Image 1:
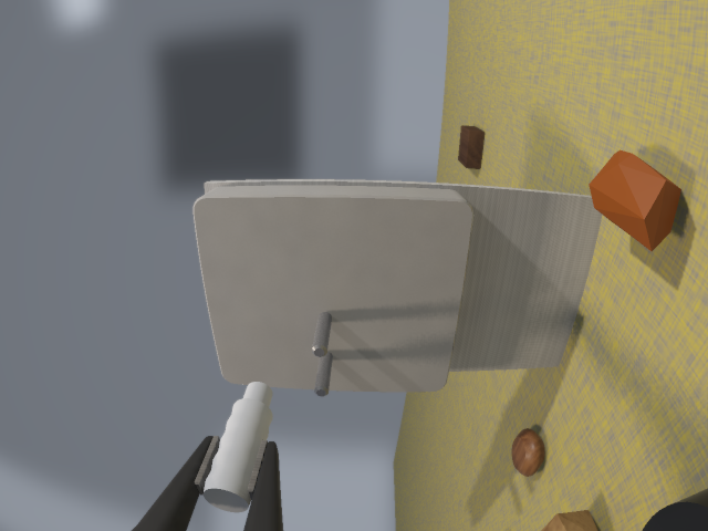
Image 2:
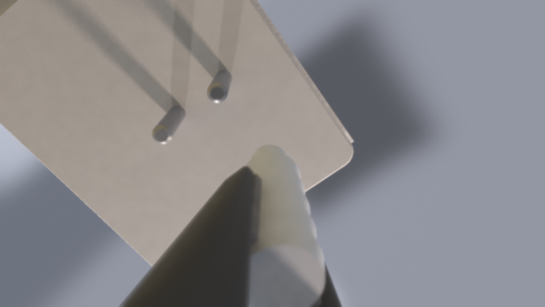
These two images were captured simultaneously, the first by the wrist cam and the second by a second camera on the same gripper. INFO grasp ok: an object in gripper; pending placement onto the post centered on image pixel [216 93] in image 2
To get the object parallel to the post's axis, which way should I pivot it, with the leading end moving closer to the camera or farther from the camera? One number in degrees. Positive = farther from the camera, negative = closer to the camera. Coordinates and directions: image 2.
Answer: 0.0
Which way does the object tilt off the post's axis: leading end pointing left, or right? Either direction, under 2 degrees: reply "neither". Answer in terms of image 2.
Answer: neither
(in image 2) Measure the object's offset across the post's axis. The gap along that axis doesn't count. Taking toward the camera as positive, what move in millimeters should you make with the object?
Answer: 20 mm
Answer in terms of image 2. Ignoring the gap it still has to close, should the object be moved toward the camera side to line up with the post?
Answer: Yes
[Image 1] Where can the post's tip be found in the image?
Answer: (321, 393)
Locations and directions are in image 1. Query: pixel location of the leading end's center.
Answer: (259, 391)
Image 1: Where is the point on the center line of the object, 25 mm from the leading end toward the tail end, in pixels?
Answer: (245, 434)
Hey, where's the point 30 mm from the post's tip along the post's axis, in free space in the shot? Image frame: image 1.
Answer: (313, 447)
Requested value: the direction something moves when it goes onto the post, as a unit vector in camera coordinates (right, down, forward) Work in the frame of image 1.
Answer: [0.02, -0.41, 0.91]
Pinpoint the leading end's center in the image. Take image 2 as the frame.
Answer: (269, 161)
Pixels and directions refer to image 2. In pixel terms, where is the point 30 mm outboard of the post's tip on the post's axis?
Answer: (204, 122)
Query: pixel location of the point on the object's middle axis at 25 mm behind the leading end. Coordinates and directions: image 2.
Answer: (273, 198)
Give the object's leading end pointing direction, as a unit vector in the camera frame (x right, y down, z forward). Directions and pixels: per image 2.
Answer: [-0.05, -0.36, 0.93]
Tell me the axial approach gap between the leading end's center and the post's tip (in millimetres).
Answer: 1
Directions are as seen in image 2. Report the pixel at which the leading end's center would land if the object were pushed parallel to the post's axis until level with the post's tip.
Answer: (269, 159)
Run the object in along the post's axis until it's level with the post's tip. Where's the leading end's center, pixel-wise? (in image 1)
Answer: (260, 389)
